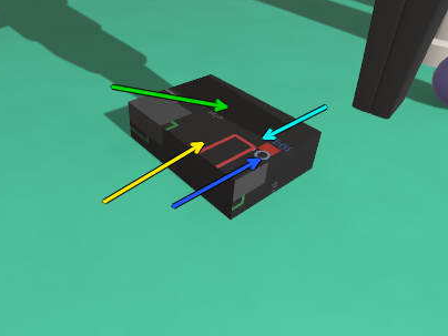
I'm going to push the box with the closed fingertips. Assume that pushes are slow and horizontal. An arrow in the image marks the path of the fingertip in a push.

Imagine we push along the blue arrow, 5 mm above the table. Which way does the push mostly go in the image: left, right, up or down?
right

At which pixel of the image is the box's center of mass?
(219, 134)

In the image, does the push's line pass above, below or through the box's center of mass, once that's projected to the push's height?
Below it

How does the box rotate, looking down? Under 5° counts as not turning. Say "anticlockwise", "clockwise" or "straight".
anticlockwise
